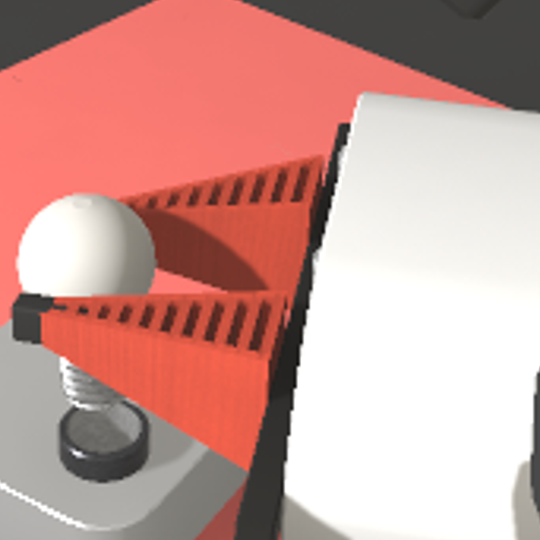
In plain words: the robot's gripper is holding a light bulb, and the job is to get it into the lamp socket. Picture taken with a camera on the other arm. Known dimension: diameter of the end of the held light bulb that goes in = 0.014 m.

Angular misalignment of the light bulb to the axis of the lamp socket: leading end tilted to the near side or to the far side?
near side
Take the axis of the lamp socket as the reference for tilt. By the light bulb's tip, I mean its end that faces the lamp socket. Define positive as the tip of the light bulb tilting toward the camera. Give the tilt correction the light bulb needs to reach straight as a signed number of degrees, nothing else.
-4
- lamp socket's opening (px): [104, 426]
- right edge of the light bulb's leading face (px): [131, 388]
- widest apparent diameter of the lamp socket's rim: 74 px
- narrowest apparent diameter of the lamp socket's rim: 50 px
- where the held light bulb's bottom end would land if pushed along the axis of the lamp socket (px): [98, 443]
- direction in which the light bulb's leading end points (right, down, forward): [0.03, 0.89, 0.46]
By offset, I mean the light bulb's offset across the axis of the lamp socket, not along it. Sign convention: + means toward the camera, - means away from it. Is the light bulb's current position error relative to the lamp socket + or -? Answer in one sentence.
The error is +.
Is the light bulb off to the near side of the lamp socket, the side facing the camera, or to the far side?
near
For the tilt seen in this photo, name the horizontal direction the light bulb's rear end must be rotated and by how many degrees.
Right, 3°
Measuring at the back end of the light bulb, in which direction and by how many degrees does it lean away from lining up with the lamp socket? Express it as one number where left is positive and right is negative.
+3°
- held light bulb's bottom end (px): [97, 390]
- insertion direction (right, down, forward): [-0.04, 0.86, 0.51]
